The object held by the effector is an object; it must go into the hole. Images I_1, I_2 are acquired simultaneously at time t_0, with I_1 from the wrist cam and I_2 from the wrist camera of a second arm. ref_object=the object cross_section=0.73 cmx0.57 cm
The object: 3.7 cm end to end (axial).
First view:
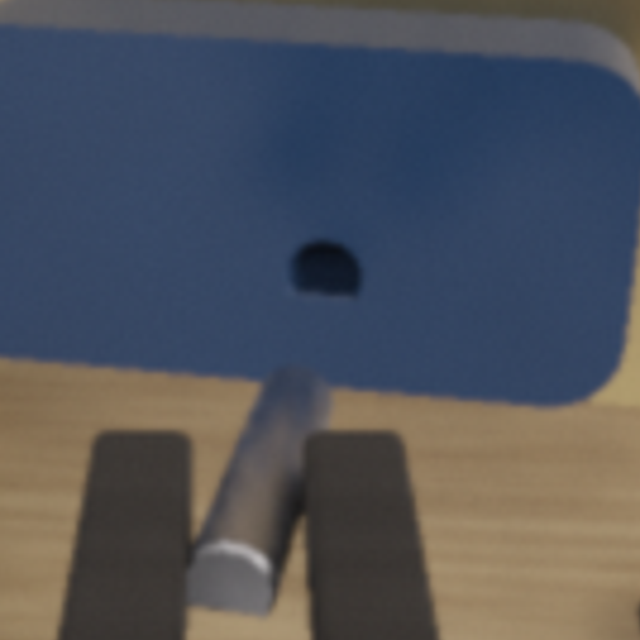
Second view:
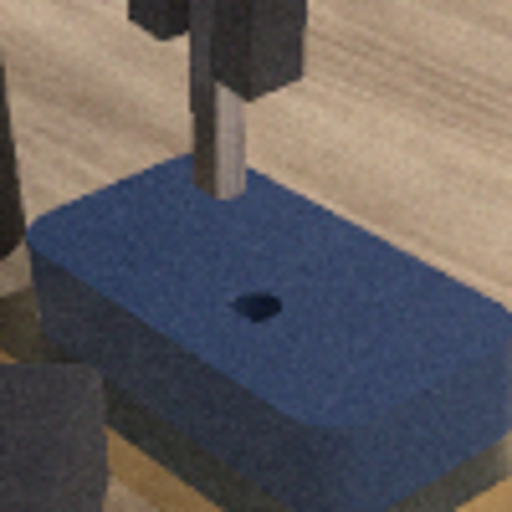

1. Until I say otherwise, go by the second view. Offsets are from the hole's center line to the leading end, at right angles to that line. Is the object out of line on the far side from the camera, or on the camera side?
On the camera side, 2.3 mm.

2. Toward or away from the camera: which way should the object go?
Away from the camera

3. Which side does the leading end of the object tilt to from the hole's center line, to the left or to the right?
Left

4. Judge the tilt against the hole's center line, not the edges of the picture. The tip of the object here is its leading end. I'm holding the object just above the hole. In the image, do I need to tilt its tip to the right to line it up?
Yes

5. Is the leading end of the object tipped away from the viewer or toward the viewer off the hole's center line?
Toward

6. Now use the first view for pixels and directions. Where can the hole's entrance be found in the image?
(324, 276)

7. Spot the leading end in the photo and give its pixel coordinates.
(295, 399)

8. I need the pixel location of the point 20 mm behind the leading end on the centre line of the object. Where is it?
(263, 490)

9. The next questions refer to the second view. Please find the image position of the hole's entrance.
(253, 306)

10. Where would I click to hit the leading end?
(217, 190)

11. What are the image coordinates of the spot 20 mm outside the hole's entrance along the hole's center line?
(243, 182)

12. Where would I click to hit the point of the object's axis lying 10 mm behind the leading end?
(216, 122)

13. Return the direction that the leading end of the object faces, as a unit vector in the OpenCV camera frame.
[-0.04, 0.90, 0.43]

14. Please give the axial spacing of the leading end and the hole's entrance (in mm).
20.4

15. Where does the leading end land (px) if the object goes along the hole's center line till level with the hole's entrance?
(229, 317)

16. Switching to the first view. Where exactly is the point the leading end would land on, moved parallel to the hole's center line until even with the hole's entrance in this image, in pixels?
(321, 312)
